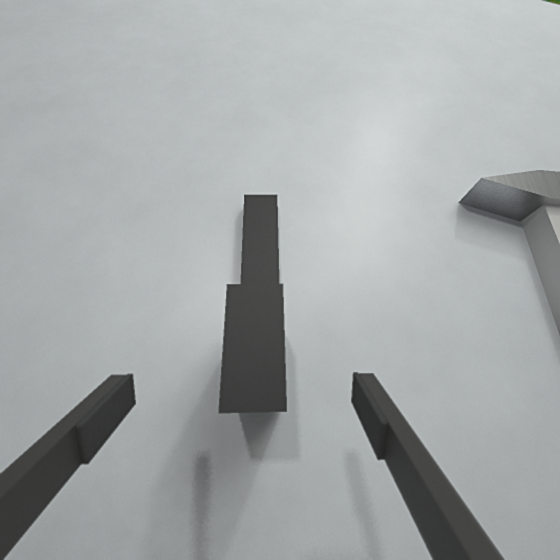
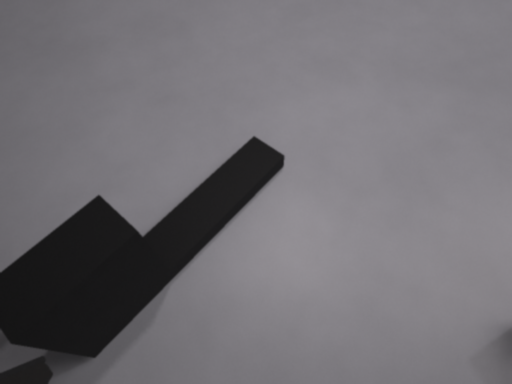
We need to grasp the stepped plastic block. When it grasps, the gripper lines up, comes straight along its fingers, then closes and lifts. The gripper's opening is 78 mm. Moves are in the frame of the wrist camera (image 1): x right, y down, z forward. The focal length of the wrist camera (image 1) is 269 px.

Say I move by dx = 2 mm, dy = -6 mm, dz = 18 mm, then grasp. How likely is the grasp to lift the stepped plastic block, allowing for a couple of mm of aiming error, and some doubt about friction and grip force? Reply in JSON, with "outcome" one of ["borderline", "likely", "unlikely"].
{"outcome": "borderline"}

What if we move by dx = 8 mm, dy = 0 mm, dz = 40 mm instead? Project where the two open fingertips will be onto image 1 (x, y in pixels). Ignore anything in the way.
(194, 355) and (347, 355)

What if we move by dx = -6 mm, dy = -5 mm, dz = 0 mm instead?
(118, 375) and (334, 373)

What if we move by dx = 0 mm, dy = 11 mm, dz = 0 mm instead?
(135, 419) and (351, 416)

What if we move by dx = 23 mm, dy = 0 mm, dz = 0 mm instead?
(198, 386) and (413, 385)

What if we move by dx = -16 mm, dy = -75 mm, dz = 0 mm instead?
(90, 178) and (307, 181)

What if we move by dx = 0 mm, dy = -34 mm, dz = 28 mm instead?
(168, 289) and (335, 290)

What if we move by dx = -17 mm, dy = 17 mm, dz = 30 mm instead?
(133, 397) and (298, 396)

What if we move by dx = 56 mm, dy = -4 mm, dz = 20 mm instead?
(288, 360) and (465, 359)
